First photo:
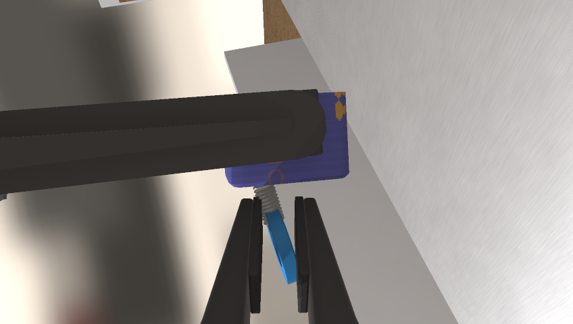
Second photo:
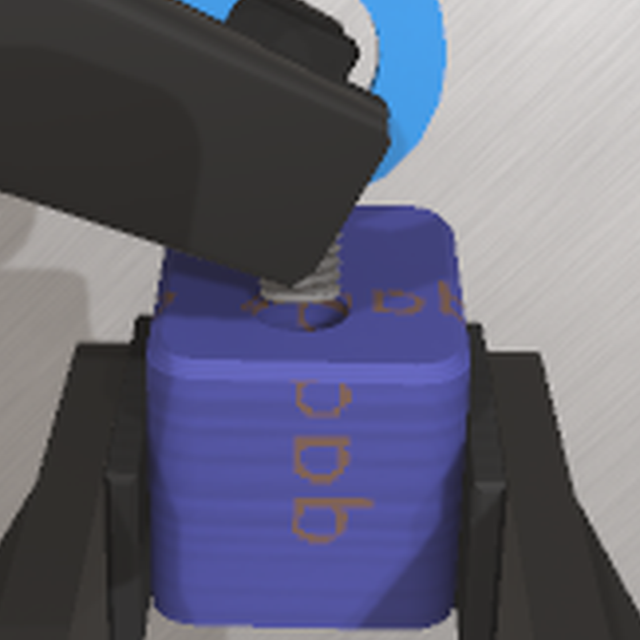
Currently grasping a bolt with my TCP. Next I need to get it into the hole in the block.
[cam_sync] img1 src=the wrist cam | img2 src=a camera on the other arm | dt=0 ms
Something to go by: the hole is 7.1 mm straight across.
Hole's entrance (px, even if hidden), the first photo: (263, 179)
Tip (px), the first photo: (263, 184)
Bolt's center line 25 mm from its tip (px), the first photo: (290, 272)
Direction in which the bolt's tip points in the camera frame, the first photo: [-0.29, -0.95, -0.11]
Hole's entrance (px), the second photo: (300, 310)
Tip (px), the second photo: (300, 295)
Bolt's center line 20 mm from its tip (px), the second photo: (297, 9)
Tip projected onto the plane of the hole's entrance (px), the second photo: (299, 310)
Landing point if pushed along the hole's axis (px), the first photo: (262, 179)
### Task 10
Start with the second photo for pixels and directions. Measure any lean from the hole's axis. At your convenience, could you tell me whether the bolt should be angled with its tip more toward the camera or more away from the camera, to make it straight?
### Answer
Away
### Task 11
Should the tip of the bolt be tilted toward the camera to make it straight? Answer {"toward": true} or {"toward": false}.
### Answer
{"toward": false}
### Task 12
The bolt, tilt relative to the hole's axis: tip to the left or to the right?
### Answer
Right
